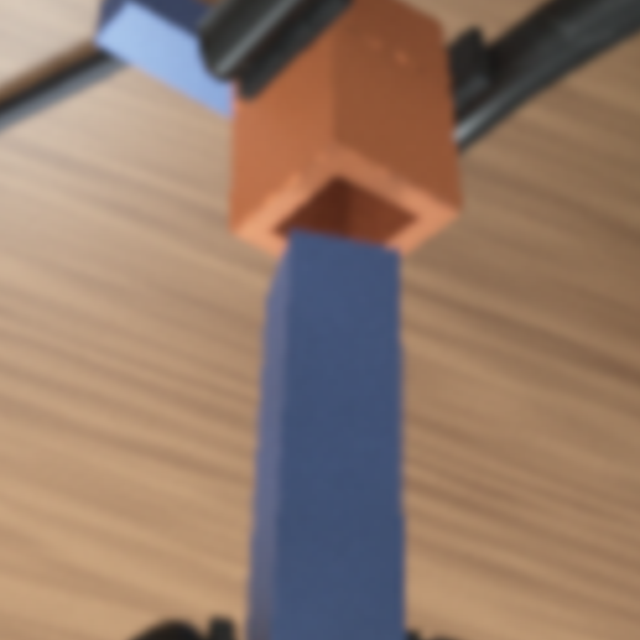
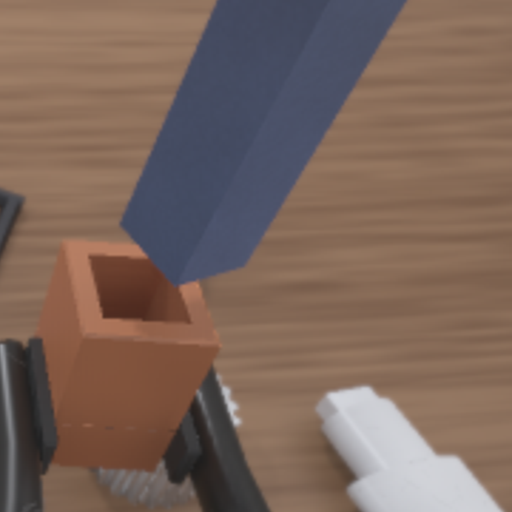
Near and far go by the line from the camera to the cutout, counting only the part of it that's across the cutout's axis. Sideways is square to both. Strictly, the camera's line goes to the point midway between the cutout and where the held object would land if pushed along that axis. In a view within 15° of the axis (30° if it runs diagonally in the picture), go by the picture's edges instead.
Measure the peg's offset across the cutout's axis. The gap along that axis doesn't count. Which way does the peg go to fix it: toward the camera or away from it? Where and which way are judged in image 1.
Away from the camera, 2.4 mm.

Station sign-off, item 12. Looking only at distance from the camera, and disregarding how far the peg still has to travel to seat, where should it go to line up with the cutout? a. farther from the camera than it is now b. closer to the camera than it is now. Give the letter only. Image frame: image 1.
a

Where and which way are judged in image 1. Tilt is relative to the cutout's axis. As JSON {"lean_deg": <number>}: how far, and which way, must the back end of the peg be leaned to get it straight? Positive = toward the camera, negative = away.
{"lean_deg": -2}

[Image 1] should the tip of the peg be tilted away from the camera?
no

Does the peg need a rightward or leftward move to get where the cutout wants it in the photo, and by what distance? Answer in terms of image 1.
Rightward, 1.5 mm

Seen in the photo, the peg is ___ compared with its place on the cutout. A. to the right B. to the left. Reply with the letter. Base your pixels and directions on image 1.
B

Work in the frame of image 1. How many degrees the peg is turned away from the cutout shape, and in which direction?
25° counterclockwise

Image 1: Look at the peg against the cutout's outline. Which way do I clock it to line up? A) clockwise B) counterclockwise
A

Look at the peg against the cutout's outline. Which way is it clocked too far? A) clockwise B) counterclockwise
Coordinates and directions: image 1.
B

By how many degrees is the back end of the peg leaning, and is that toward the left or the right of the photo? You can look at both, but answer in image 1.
2°, toward the left.

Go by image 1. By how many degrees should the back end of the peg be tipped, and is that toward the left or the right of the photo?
2°, toward the right.
